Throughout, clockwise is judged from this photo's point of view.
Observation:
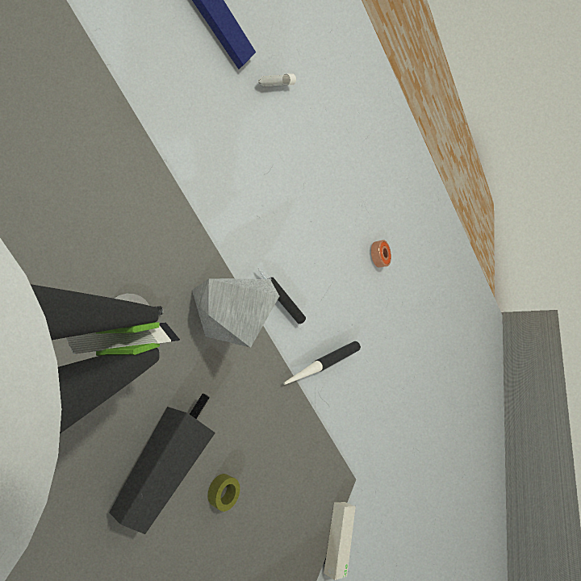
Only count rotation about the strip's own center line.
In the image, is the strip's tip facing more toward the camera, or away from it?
away
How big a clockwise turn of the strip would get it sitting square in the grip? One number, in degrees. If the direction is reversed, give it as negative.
-30
